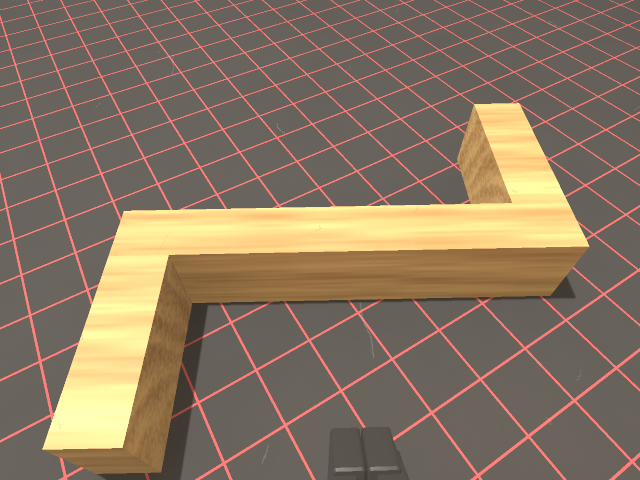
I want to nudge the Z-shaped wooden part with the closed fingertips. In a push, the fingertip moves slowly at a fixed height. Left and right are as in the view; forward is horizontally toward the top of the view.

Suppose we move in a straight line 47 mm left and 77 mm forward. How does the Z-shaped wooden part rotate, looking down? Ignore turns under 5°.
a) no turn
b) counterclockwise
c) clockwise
c

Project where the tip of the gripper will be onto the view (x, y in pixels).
[213, 211]

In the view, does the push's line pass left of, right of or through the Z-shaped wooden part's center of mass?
Left of it

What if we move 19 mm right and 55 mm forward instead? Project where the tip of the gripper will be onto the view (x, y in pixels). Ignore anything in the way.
[410, 263]

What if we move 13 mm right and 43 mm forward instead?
[397, 297]
